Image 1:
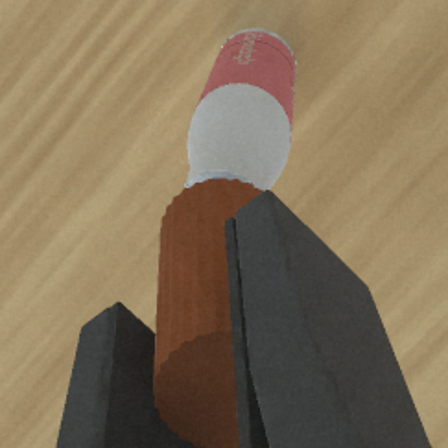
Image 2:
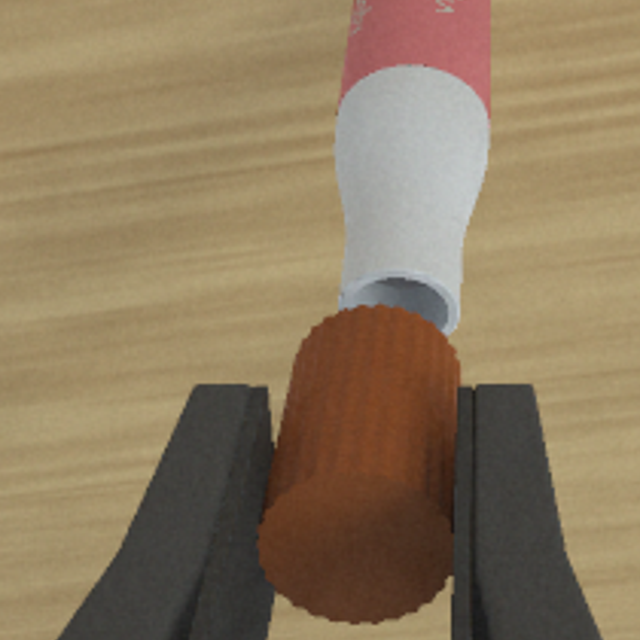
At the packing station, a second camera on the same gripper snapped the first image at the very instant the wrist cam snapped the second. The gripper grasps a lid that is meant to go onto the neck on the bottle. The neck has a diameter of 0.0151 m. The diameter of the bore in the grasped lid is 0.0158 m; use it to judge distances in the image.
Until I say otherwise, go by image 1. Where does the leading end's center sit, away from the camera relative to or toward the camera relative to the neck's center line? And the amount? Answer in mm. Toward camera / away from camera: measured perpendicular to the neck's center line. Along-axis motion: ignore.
1.9 mm toward

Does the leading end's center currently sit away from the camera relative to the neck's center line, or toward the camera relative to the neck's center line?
Toward

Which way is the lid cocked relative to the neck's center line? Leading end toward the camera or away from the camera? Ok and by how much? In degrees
9° toward

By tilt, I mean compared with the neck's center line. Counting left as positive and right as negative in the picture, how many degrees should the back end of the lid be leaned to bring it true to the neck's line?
11°

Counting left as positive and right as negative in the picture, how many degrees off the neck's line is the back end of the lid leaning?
-11°
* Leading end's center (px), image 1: (221, 230)
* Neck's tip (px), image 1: (221, 211)
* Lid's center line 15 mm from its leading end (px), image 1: (225, 301)
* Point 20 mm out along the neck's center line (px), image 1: (206, 276)
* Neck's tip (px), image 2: (398, 312)
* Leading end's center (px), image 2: (377, 375)
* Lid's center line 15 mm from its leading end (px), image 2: (368, 455)
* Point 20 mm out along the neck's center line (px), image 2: (388, 443)
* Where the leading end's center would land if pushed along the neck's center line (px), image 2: (383, 315)
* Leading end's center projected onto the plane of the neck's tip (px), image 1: (227, 202)
